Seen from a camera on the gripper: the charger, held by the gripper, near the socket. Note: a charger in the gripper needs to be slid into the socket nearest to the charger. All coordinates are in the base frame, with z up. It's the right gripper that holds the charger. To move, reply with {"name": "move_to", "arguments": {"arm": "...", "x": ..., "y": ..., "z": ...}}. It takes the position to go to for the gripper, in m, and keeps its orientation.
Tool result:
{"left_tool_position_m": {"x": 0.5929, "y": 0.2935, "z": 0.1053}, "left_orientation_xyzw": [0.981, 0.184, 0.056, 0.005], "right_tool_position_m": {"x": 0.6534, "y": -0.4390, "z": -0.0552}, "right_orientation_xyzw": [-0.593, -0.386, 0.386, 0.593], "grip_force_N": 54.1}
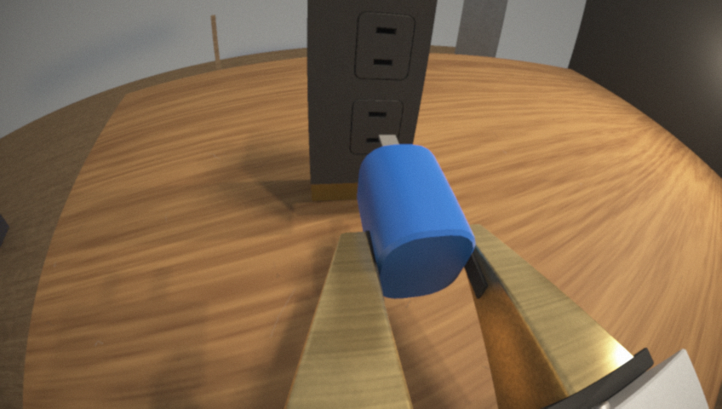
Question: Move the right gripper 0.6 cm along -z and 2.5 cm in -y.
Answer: {"name": "move_to", "arguments": {"arm": "right", "x": 0.6534, "y": -0.4640, "z": -0.0612}}
